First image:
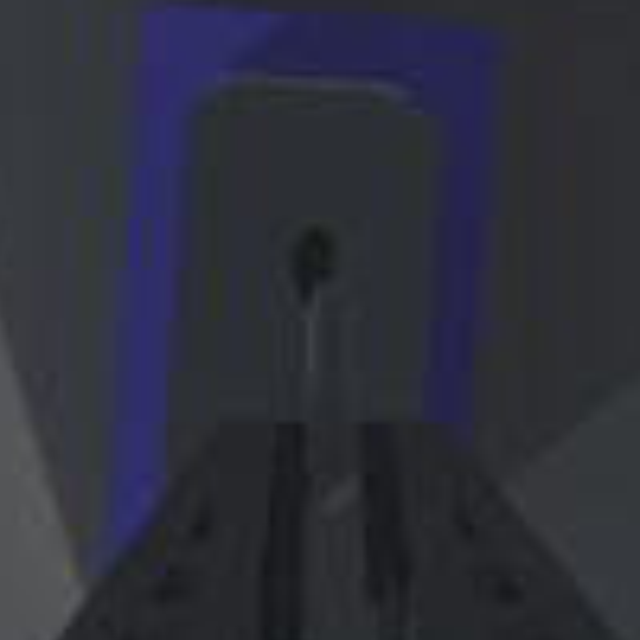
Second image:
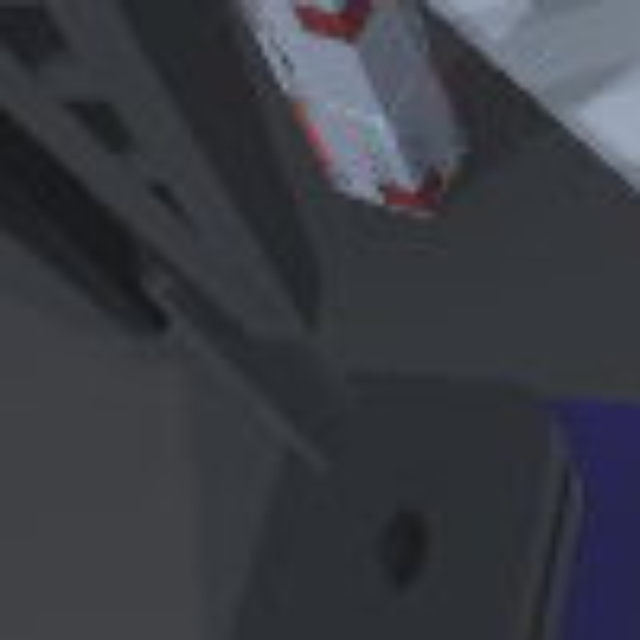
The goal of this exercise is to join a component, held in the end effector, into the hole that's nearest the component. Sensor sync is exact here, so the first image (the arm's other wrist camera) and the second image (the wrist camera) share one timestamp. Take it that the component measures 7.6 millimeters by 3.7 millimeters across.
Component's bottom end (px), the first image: (330, 320)
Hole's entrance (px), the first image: (313, 270)
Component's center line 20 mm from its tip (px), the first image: (331, 391)
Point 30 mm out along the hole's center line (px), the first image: (320, 325)
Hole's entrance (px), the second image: (403, 547)
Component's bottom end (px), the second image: (333, 426)
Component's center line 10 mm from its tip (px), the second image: (293, 381)
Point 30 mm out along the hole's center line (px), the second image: (313, 411)
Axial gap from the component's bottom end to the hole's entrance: 27.4 mm
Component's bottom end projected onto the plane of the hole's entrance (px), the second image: (412, 549)
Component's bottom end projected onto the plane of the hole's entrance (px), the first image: (322, 271)
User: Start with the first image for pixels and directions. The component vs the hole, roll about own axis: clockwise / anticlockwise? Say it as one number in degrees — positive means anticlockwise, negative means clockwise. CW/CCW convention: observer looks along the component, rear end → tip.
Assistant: +4
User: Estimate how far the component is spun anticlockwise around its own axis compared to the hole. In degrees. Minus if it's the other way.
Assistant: +4
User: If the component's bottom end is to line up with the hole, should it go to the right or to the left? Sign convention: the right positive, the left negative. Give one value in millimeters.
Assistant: -0.9
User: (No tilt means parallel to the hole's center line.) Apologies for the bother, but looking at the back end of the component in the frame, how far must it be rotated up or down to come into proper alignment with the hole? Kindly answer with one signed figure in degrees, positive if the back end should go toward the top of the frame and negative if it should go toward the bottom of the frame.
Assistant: +5°
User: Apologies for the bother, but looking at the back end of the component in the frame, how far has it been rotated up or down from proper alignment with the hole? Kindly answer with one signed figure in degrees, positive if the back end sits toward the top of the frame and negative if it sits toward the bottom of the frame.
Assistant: -5°
